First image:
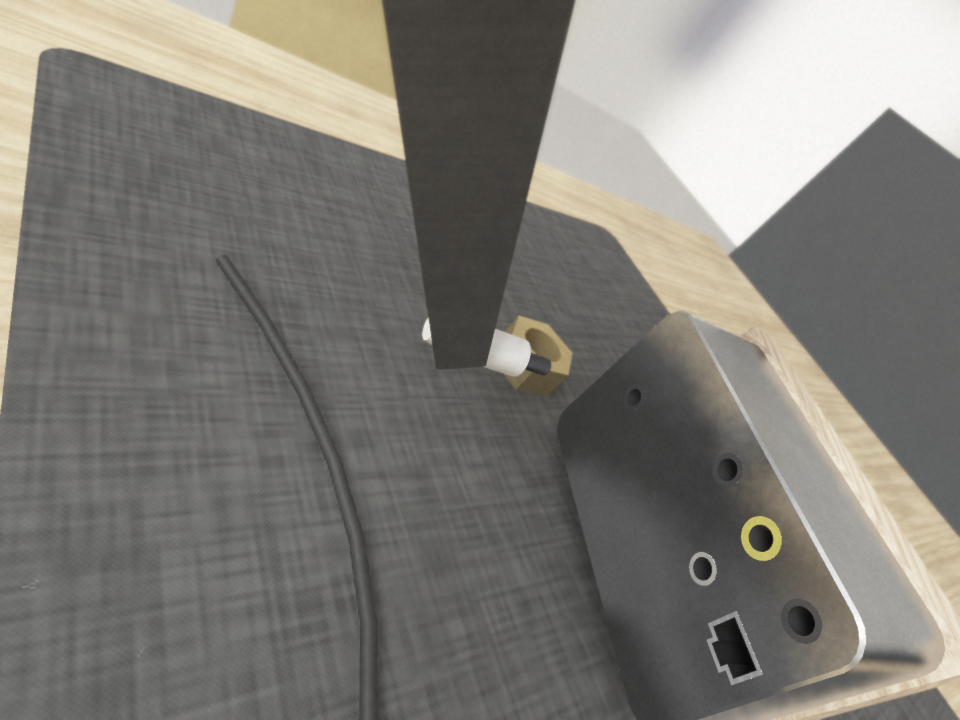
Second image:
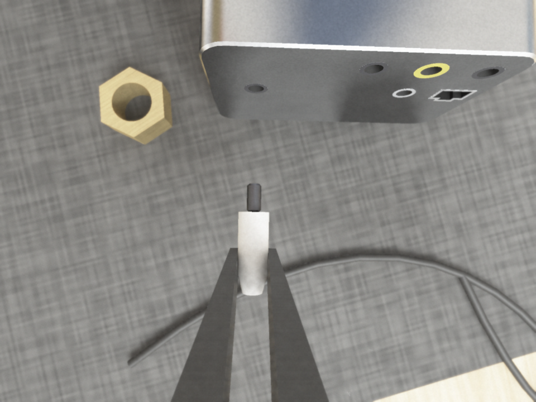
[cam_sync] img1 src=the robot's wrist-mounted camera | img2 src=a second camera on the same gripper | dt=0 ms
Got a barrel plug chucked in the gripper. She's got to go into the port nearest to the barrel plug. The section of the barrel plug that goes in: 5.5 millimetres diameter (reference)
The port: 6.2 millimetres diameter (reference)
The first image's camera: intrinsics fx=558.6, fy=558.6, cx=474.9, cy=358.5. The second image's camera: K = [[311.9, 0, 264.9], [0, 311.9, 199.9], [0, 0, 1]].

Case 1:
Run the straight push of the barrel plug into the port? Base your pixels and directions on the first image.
Yes. It's lined up and straight, so slide it straight in.
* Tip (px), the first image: [547, 367]
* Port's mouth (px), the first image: [634, 397]
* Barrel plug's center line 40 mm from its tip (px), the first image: [434, 328]
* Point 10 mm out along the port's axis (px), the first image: [612, 390]
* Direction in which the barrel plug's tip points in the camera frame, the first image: [0.84, 0.28, 0.46]
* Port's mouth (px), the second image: [256, 88]
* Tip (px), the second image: [254, 183]
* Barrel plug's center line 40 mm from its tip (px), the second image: [252, 288]
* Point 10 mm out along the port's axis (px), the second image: [255, 113]
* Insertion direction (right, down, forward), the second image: [0.02, -1.00, 0.05]
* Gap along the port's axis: 37.6 mm
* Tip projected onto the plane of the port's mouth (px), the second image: [256, 88]
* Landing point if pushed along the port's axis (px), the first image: [634, 397]
